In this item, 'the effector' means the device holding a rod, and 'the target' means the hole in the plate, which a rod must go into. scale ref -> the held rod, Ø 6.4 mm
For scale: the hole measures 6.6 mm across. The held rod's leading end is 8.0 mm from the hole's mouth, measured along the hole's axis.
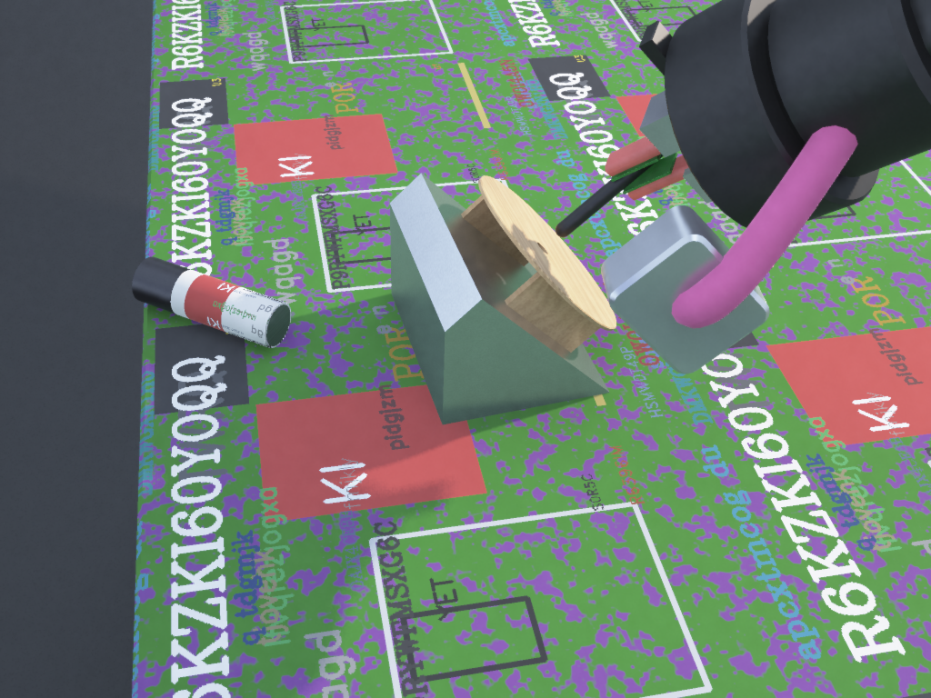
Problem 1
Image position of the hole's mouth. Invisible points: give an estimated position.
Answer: (542, 248)
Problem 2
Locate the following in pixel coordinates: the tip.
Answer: (557, 234)
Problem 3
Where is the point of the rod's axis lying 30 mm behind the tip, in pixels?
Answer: (613, 187)
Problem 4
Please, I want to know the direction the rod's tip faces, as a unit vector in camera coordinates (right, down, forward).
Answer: [-0.73, 0.60, 0.33]
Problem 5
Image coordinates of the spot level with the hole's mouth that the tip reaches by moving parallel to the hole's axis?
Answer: (542, 247)
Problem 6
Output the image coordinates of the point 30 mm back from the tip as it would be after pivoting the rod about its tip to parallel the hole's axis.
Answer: (612, 185)
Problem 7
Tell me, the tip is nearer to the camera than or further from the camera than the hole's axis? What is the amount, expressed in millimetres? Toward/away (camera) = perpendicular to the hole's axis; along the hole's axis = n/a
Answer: Can't tell exactly from this view: probably between 1.0 mm nearer and 10.0 mm further. I'd look again from closer, or from another side.
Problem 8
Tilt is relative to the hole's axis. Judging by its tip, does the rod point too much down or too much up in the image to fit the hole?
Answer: up
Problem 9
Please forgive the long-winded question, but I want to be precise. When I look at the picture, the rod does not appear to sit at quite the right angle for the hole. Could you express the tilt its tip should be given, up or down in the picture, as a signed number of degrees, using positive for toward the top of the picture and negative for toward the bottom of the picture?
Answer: -1.5°
